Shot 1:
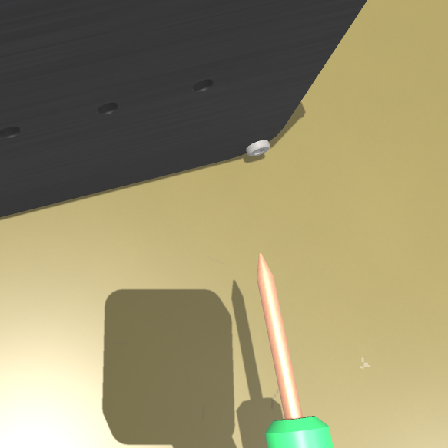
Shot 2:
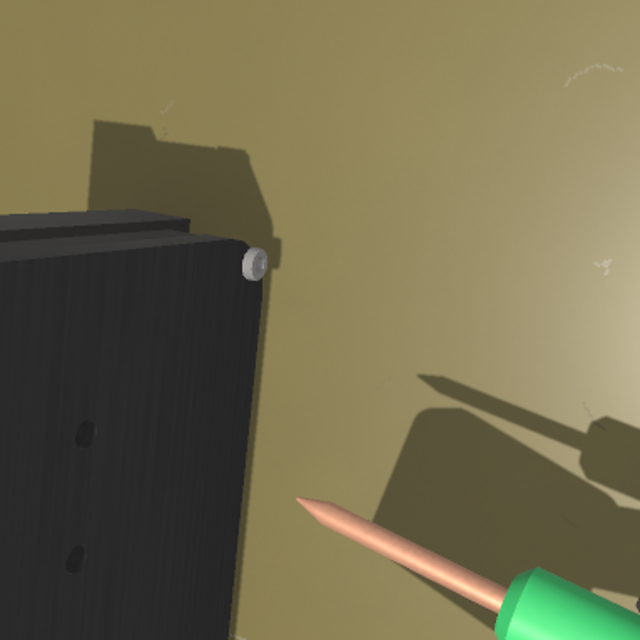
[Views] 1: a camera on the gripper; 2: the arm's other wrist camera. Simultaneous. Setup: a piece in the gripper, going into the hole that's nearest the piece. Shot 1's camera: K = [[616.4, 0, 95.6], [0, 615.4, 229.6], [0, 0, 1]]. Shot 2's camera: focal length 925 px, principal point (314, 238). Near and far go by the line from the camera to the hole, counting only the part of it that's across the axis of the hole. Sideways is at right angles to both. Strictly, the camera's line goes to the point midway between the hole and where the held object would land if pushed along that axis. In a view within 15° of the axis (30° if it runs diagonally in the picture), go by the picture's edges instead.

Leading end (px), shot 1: (260, 253)

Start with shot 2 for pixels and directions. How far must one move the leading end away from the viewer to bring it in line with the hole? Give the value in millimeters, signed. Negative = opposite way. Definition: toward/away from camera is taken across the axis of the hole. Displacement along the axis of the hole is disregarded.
-2

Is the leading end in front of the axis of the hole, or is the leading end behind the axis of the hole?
Behind
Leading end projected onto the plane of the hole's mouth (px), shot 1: (201, 90)
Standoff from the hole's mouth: 39 mm
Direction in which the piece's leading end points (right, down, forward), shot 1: [-0.12, -0.95, 0.29]
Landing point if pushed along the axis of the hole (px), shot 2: (95, 431)
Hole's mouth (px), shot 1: (203, 85)

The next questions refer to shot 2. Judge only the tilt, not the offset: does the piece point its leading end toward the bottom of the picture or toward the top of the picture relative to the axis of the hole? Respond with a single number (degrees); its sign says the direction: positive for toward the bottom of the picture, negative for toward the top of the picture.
-7
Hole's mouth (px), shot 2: (86, 434)
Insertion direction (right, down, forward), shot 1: [-0.26, -0.92, 0.28]

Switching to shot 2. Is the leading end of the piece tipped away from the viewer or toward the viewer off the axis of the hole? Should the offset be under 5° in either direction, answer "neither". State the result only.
neither

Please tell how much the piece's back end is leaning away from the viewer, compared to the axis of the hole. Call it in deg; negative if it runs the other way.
4

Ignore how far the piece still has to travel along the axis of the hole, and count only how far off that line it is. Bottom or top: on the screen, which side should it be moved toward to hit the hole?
bottom

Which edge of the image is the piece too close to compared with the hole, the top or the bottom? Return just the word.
top
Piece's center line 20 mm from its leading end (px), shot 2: (419, 559)
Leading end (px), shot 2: (297, 498)
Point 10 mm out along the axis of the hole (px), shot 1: (217, 125)
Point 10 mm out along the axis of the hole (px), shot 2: (133, 450)
